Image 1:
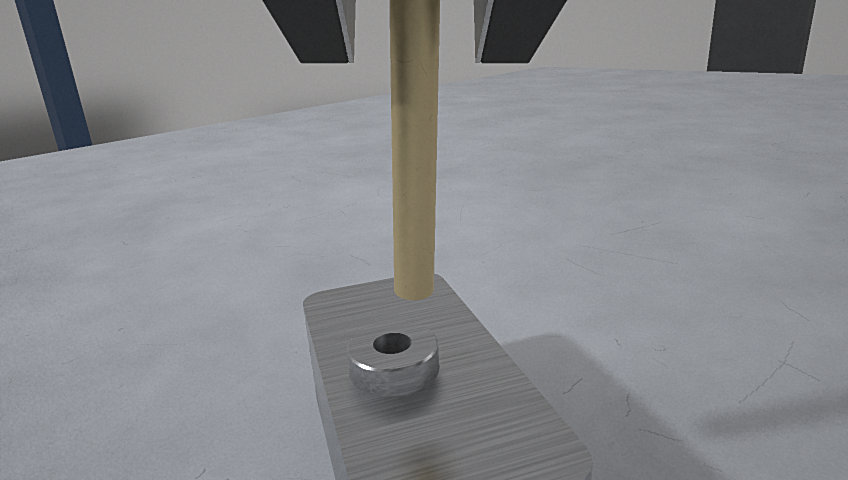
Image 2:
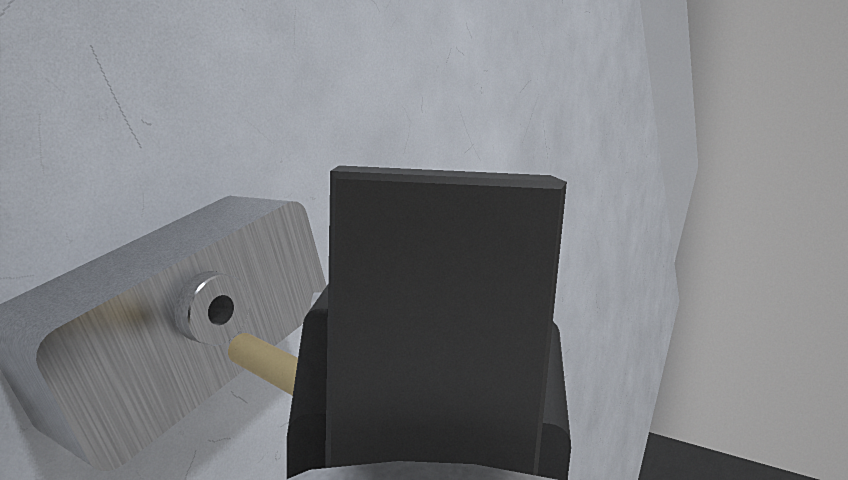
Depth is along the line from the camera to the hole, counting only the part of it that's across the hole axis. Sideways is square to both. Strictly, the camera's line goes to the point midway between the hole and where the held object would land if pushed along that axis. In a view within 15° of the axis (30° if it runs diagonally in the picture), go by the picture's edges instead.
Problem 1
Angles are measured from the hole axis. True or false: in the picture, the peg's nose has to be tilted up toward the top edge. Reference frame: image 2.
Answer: False
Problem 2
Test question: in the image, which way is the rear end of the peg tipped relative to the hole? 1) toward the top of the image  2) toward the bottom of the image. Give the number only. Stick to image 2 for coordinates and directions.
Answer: 2
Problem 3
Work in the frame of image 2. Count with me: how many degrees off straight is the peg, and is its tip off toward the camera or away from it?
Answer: 4 degrees, away from the camera.
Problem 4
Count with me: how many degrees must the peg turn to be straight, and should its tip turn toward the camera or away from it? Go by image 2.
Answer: 4 degrees, toward the camera.
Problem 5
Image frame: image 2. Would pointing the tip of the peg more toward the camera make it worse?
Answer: No
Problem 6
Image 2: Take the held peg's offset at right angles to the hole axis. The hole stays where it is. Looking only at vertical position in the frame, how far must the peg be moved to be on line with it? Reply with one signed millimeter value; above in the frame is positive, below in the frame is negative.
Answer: +7.1 mm
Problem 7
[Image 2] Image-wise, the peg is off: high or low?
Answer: Low
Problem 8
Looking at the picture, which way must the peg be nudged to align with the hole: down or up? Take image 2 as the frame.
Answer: Up
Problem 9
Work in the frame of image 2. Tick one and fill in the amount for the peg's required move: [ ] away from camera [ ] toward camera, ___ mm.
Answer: Away from camera, 2.1 mm
